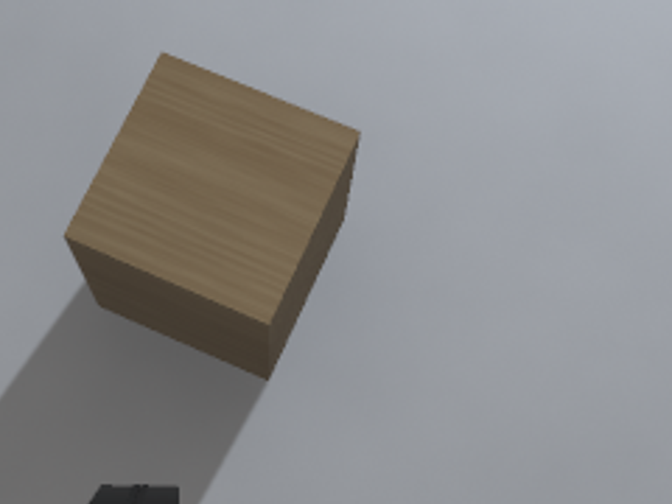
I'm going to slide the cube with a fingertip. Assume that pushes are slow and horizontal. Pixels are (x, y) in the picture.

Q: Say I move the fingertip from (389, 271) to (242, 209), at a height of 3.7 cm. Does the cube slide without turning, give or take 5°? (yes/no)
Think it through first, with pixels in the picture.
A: In the picture, it goes mostly left.
The center of mass is at (218, 226). Projected to the push's height, it's at (215, 199).
The push's line passes through the center of mass.
Pushing left, through the center of mass, slides it with almost no turn.
Answer: yes
